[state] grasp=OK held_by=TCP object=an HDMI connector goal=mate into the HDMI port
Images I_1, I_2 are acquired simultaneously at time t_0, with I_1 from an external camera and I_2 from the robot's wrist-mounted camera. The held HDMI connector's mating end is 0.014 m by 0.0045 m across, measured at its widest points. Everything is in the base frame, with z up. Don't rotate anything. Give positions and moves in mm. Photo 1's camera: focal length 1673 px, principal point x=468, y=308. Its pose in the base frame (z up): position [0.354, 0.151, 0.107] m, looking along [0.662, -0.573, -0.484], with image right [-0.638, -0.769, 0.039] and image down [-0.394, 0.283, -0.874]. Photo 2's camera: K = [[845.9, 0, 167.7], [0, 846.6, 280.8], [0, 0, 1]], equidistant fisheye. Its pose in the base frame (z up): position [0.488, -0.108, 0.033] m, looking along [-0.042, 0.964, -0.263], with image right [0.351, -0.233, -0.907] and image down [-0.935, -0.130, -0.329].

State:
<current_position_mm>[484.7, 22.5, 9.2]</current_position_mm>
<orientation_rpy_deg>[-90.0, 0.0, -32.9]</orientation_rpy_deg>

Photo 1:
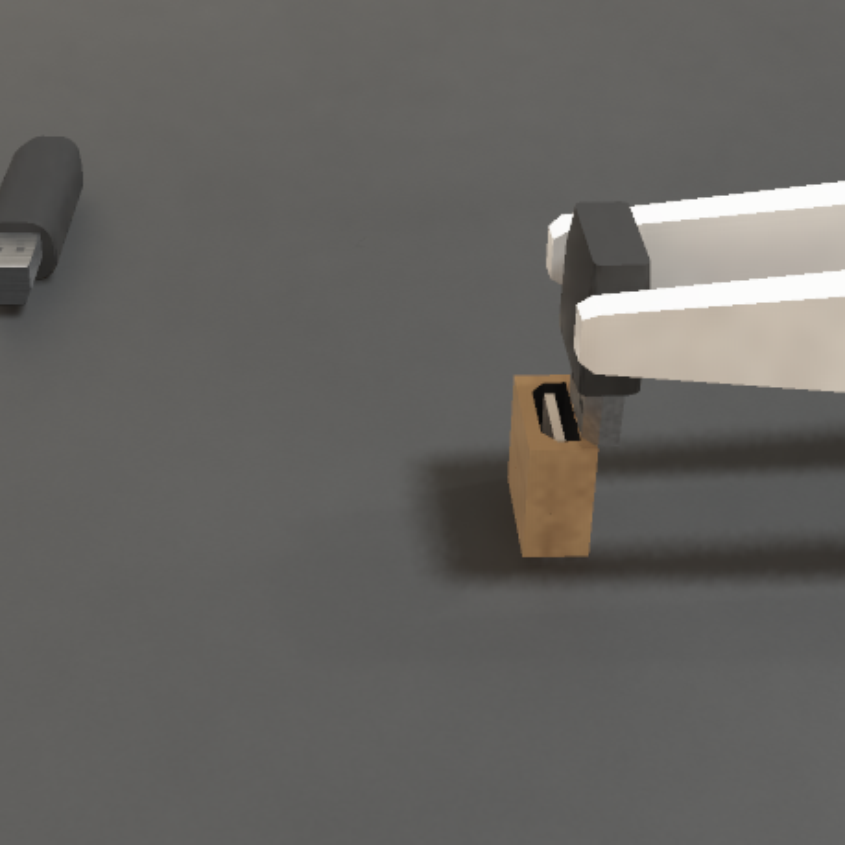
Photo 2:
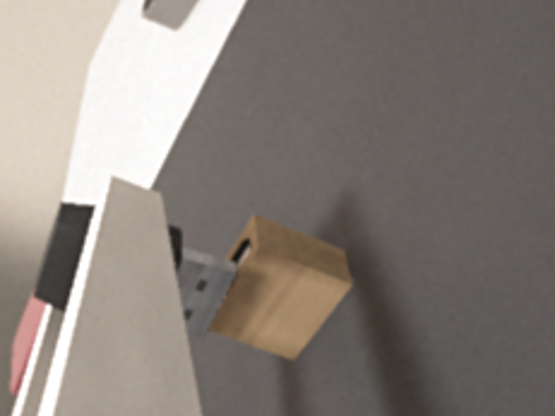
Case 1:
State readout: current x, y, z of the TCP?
[484.7, 22.5, 9.2]
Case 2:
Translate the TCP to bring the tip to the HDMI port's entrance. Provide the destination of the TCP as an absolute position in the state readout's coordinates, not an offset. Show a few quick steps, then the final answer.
Now at [484.7, 22.5, 9.2]
Move by [4.3, 2.5, -0.8]
x: 484.7 + 4.3 = 489.0
y: 22.5 + 2.5 = 25.0
z: 9.2 - 0.8 = 8.4
Answer: [489.0, 25.0, 8.4]
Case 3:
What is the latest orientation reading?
[-90.0, 0.0, -32.9]
